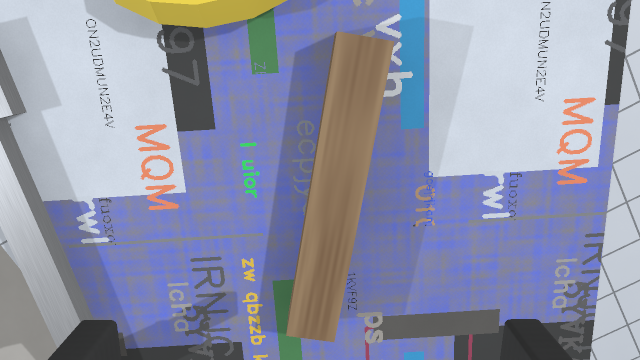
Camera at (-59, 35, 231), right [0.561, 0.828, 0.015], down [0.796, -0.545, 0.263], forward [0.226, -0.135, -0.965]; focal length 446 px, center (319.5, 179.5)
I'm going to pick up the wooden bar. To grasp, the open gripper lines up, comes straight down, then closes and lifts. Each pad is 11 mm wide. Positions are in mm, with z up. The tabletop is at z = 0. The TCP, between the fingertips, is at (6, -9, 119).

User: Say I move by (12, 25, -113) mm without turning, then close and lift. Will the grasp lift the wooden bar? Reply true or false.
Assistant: true
